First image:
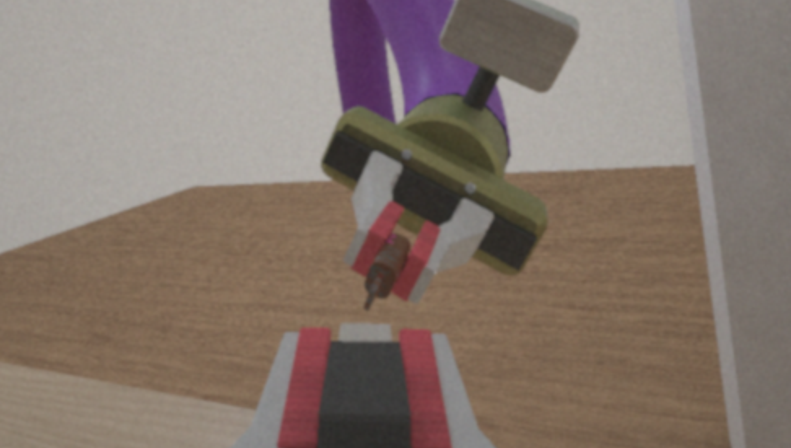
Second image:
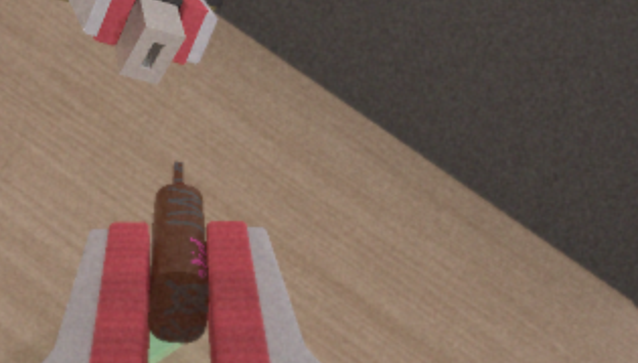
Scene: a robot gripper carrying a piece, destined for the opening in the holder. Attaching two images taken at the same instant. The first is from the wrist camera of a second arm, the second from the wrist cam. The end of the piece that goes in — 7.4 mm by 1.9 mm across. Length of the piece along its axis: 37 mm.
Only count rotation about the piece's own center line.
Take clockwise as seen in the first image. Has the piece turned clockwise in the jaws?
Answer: no
